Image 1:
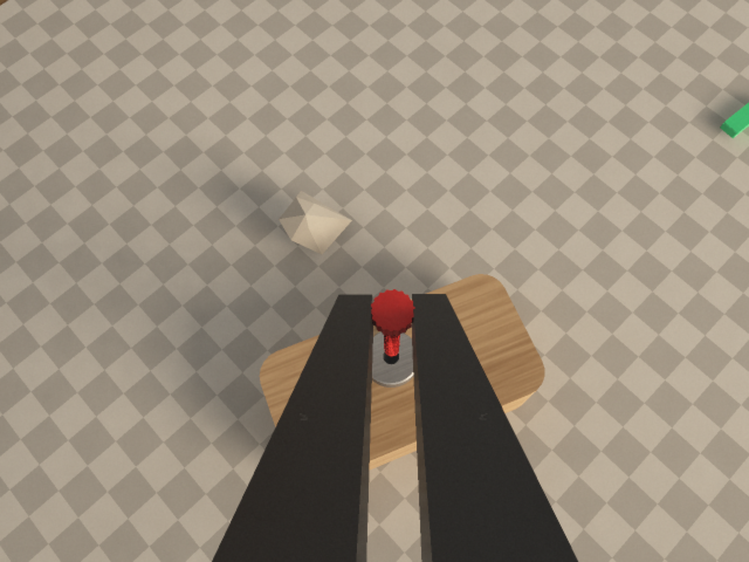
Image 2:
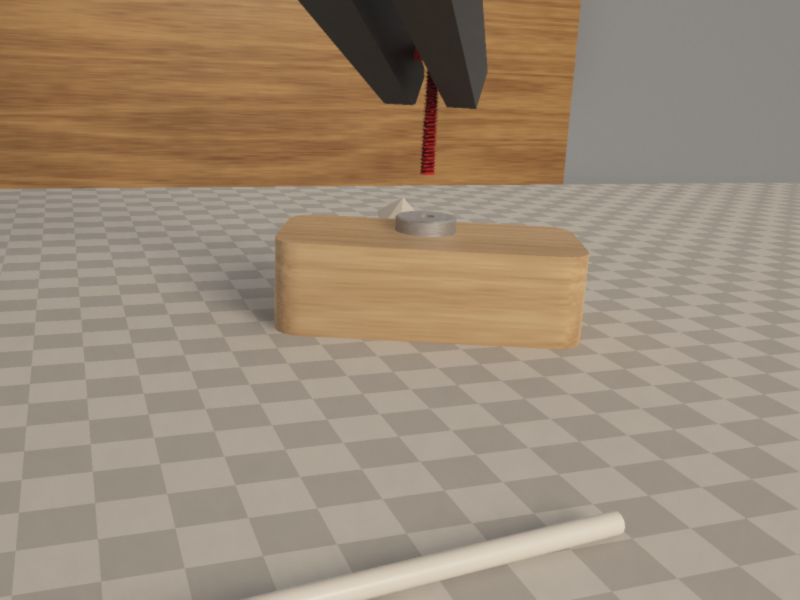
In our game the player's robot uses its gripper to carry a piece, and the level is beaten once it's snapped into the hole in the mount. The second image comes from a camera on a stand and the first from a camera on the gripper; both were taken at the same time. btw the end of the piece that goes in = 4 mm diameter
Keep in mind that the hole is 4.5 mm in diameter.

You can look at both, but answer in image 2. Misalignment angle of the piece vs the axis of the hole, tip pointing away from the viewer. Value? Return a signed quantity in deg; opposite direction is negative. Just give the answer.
0
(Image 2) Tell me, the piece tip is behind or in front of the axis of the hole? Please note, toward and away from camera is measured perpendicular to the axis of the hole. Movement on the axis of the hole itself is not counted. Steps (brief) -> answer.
Image 2: tip at x=427, y=174, hole at x=426, y=216
Image 1: tip at x=391, y=349, hole at x=391, y=356
Let g be the gap along the axis, d the offset away from image 2's camera, and s the offset to the right in image 2
s ≈ -0.3 mm
In image 2 it looks 10.5 mm out along the axis: 0.98 g + 0.18 d = 10.5
In image 1 it looks 1.8 mm out along the axis: 0.26 g + 0.89 d + 0.38 s = 1.8
Solving: g = 10.9 mm, d = -1.0 mm
Answer: In front
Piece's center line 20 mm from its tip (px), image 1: x=392, y=325
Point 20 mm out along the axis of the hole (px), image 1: x=391, y=335
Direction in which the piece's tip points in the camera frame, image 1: [0.02, 0.37, 0.93]
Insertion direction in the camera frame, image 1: [0.02, 0.37, 0.93]
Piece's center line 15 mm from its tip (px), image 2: x=430, y=113
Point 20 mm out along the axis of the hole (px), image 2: x=430, y=136
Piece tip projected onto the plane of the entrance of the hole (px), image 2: x=424, y=216
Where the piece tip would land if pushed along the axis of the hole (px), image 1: x=391, y=359
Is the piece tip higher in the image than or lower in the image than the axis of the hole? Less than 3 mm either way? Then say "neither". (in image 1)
neither
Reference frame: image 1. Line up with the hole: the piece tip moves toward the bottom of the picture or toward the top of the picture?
Up
